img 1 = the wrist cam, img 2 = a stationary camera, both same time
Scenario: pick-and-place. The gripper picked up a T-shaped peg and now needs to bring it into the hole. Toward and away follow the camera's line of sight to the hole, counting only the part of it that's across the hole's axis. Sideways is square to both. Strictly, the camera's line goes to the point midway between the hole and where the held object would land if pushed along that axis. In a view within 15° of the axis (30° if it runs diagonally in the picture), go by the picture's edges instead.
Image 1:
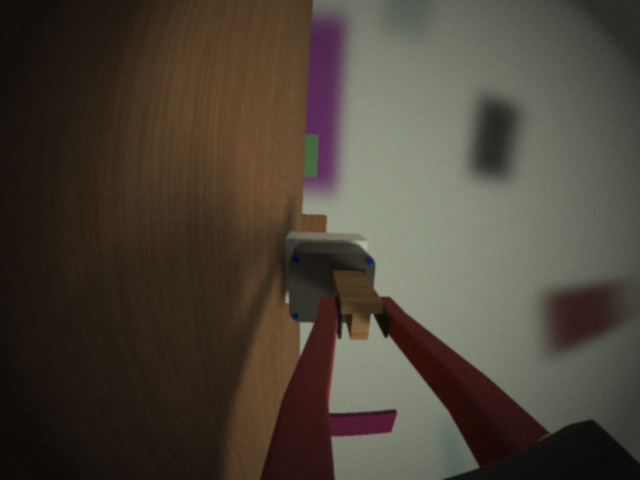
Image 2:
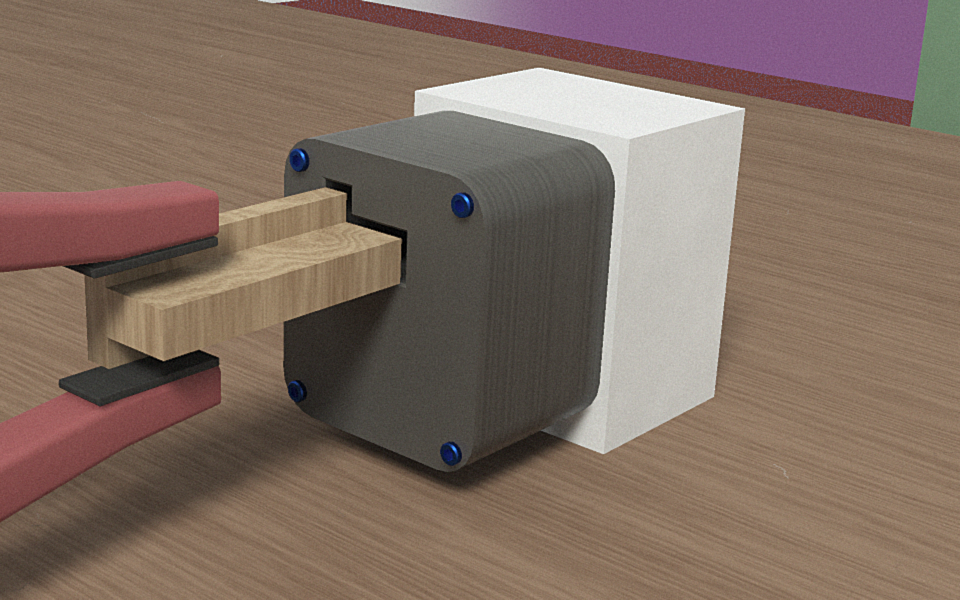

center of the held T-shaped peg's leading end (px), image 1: (346, 284)
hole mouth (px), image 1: (347, 284)
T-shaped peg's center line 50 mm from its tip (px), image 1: (357, 311)
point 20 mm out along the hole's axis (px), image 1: (351, 293)
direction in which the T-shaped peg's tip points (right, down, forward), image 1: [-0.02, -0.16, 0.99]
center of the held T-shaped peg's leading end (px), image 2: (361, 249)
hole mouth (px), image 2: (362, 245)
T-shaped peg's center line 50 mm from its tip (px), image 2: (182, 302)
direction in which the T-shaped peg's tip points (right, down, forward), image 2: [0.64, -0.23, 0.73]
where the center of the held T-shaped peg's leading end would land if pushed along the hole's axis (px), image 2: (362, 248)
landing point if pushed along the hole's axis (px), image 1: (346, 284)

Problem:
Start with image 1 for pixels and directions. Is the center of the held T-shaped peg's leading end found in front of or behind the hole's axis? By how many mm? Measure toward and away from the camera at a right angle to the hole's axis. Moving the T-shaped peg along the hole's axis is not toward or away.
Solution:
in front, 0.4 mm

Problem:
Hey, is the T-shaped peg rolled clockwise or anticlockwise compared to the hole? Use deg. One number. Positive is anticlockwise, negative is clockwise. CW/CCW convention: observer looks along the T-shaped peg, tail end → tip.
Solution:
0

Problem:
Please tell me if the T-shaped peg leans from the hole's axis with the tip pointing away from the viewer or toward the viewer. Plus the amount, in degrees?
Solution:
0 degrees

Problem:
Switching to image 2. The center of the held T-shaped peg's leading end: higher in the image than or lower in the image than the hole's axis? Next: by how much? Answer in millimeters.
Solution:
lower, 0.6 mm

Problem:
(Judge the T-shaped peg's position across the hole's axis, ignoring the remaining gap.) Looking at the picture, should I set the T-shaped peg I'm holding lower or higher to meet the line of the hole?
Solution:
higher
